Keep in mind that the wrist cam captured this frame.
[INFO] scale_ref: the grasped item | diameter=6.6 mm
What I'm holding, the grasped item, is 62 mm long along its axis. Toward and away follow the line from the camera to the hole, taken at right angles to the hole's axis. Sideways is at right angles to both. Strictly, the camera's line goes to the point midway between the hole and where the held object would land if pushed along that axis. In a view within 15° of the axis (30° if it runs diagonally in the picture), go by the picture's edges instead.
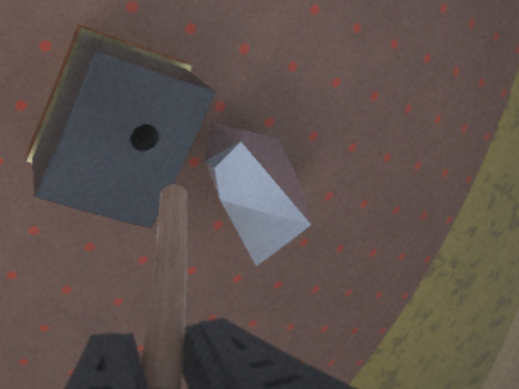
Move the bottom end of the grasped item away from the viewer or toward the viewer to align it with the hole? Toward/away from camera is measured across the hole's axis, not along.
toward

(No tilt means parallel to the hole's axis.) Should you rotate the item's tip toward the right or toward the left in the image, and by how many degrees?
Toward the left, 16°

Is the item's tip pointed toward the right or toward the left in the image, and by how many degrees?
Toward the right, 16°

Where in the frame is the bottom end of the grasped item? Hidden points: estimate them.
[173, 195]

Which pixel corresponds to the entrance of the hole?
[145, 138]

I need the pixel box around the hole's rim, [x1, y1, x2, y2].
[130, 125, 159, 151]

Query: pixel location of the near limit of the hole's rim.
[138, 127]

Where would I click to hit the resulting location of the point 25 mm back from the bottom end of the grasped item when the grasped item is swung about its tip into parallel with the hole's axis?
[205, 248]

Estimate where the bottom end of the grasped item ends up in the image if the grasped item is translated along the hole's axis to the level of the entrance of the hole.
[151, 159]
